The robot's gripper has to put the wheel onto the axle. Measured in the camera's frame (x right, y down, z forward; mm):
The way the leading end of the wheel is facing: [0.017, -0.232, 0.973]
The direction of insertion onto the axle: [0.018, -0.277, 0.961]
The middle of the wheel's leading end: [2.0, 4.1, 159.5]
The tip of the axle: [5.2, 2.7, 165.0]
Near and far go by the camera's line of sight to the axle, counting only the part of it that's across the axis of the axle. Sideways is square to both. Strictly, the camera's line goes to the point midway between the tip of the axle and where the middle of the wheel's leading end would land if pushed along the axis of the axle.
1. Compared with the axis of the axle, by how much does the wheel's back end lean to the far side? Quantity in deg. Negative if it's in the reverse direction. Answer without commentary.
-3
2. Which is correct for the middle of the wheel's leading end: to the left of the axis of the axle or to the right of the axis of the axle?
left
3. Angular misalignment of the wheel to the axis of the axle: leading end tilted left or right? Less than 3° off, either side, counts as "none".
none
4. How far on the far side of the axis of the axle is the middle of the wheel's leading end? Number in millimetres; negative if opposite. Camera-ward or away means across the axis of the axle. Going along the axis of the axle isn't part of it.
0
